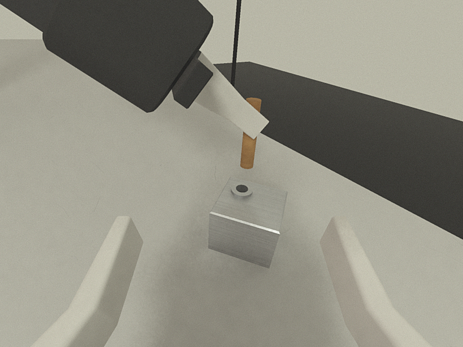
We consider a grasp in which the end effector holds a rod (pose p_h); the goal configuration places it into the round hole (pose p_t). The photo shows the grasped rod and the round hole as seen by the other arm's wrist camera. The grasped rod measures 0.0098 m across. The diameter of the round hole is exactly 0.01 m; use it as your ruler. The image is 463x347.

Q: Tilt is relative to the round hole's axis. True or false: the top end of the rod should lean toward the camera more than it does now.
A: True

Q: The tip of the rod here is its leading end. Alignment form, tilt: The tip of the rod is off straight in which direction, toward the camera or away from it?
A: The tip is off straight by 3.5° toward the camera.

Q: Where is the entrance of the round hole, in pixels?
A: (242, 188)

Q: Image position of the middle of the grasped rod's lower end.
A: (246, 165)

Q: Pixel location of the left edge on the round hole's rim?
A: (235, 187)

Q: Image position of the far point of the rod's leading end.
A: (247, 162)

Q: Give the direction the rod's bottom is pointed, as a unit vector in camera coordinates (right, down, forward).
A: [-0.06, 0.85, 0.53]

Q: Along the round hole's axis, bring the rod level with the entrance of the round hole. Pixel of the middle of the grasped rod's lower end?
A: (243, 188)
